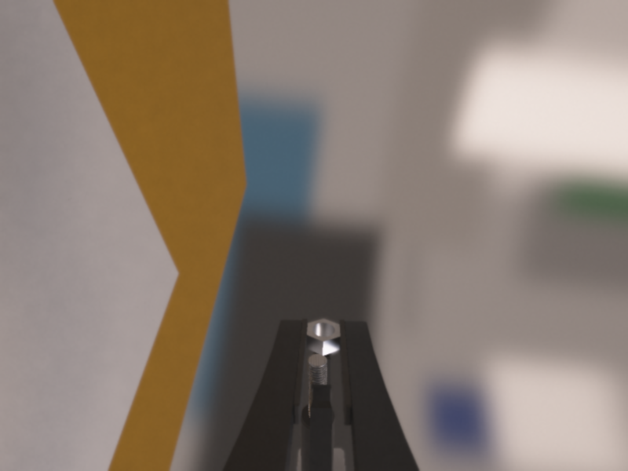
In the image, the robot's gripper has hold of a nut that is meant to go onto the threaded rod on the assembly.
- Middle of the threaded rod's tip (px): (317, 359)
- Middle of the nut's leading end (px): (322, 343)
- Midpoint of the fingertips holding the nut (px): (323, 326)
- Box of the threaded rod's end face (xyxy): [308, 353, 326, 366]
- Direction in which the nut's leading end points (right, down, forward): [-0.04, 0.93, 0.38]
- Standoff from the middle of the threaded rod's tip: 7 mm
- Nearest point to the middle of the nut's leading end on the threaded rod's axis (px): (317, 340)
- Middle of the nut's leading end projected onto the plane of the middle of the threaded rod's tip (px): (322, 362)
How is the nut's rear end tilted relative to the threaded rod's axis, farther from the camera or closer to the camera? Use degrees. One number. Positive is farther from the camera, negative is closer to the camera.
-1
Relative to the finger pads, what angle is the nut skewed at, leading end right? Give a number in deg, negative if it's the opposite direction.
-2
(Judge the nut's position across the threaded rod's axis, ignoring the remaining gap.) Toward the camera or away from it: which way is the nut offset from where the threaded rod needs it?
Toward
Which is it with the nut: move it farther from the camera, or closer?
Move it farther from the camera, 1 mm.
